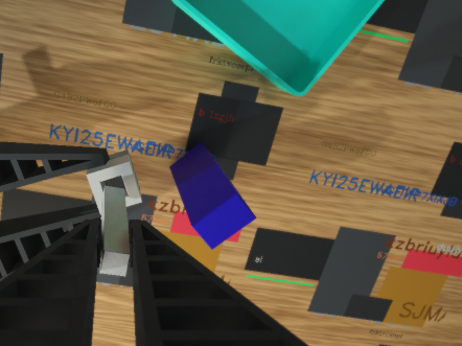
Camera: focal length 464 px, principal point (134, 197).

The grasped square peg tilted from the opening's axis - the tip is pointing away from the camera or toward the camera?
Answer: Toward

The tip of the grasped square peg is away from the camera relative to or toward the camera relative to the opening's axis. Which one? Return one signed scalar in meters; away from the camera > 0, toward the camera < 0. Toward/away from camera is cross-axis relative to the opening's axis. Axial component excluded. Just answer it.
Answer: 0.0015

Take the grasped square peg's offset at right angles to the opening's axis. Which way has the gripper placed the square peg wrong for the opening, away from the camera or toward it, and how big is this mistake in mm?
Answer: Away from the camera, 1.5 mm.

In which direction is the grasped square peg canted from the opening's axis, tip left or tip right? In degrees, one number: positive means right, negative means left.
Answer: -1

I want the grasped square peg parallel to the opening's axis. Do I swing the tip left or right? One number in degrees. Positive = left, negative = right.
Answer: -1

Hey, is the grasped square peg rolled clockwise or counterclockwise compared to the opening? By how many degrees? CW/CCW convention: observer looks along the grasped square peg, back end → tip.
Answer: Clockwise, 27 degrees

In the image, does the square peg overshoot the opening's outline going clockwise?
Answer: Yes.

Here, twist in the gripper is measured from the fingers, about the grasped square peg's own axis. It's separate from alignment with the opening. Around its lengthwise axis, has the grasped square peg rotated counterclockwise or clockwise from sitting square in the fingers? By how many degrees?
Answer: Clockwise, 9 degrees

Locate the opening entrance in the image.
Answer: (114, 188)

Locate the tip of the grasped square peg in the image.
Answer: (112, 196)

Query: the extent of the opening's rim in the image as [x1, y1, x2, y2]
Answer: [100, 175, 127, 201]

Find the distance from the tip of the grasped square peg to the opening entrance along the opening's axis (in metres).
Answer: 0.0055 m

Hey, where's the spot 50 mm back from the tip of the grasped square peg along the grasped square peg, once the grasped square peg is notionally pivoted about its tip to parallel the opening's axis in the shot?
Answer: (111, 247)

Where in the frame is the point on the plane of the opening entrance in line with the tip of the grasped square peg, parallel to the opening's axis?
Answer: (113, 191)

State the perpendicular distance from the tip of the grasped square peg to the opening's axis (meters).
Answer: 0.0016 m
